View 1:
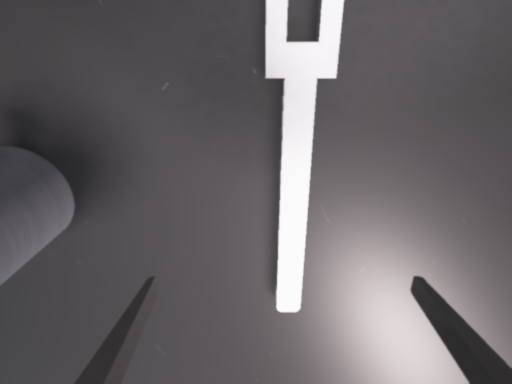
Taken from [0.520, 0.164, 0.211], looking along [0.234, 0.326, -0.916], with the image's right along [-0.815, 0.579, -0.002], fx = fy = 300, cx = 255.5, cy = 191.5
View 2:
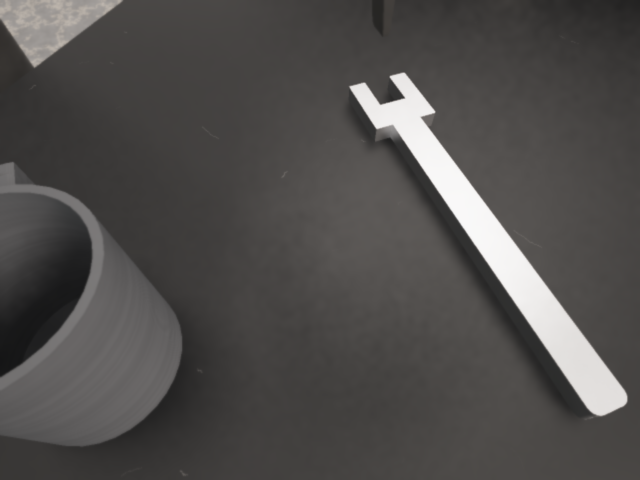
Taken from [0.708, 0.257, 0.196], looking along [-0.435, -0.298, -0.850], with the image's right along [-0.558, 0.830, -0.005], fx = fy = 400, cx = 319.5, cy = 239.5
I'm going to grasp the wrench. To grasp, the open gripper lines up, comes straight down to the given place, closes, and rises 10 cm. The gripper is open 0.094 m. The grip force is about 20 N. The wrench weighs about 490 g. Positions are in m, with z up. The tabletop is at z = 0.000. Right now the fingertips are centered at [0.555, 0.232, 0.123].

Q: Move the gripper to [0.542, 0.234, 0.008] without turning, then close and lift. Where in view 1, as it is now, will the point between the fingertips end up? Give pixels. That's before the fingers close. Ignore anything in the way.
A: [288, 167]

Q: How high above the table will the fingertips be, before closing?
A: 0.008 m

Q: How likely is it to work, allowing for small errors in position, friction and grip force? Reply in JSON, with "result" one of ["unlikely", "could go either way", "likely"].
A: {"result": "likely"}

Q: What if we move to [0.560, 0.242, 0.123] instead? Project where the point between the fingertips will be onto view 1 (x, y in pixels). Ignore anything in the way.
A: [291, 306]

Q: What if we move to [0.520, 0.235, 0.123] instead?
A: [376, 242]

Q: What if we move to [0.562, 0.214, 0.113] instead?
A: [243, 242]

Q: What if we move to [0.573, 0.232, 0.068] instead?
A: [249, 229]

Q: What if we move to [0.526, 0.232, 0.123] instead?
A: [356, 243]

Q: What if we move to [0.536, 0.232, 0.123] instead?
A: [331, 258]

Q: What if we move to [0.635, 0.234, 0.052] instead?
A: [174, 267]
